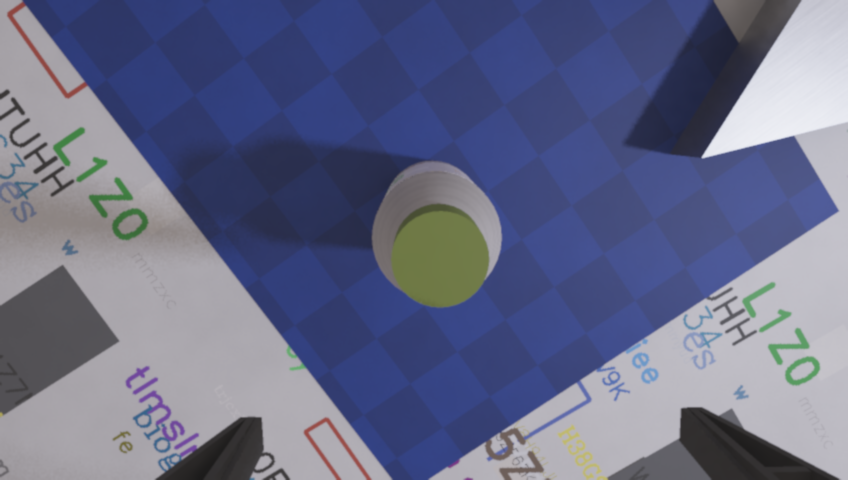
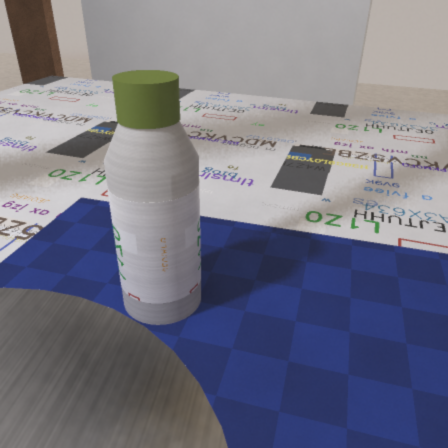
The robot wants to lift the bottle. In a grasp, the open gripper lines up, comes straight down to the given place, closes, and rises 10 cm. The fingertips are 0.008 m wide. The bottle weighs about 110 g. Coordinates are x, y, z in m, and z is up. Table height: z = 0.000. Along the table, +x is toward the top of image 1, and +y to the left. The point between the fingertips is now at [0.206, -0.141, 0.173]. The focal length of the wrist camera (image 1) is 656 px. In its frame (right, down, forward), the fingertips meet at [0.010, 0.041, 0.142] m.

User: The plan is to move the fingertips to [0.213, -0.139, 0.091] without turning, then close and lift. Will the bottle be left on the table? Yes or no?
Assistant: Yes
